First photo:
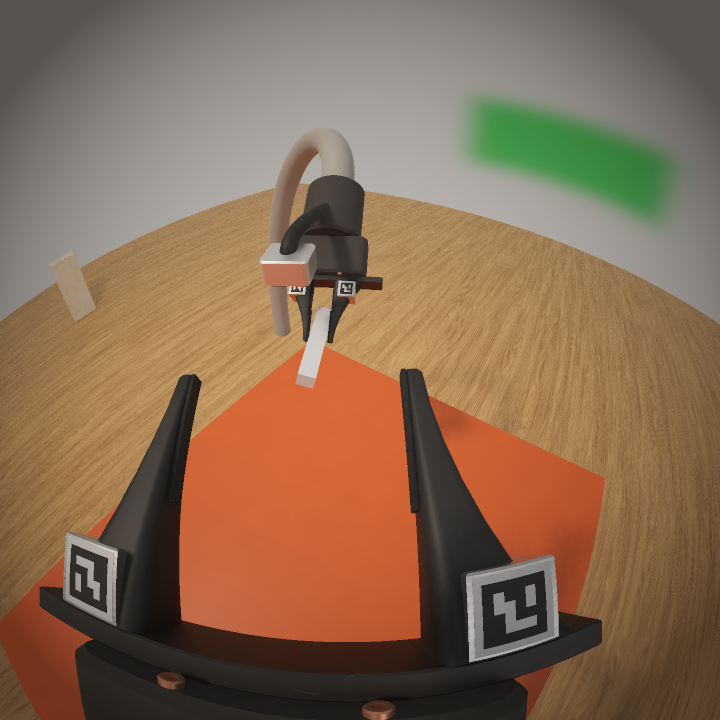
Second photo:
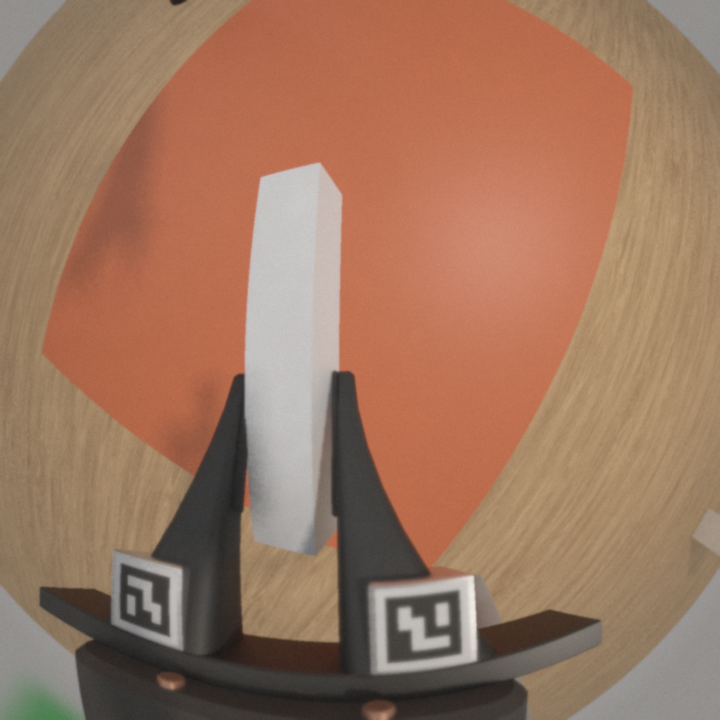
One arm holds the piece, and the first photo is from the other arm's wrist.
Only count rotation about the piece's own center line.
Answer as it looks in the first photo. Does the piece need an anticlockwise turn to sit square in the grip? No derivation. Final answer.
Yes
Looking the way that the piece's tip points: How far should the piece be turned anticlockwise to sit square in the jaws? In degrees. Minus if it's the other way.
-16
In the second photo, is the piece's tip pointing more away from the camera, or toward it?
Away
